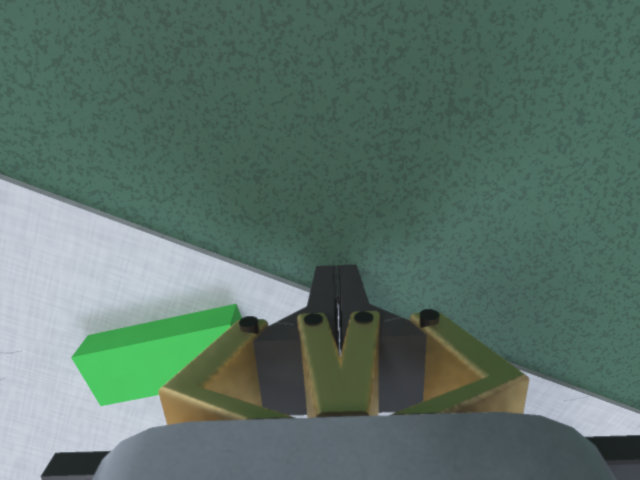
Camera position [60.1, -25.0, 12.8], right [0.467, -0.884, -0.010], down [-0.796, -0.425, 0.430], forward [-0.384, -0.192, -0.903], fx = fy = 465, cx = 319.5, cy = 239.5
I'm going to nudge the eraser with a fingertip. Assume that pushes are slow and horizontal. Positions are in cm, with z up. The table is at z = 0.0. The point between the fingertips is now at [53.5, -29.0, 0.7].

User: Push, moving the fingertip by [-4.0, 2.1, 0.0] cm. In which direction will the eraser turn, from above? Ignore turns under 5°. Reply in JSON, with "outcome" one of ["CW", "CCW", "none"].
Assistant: {"outcome": "CW"}
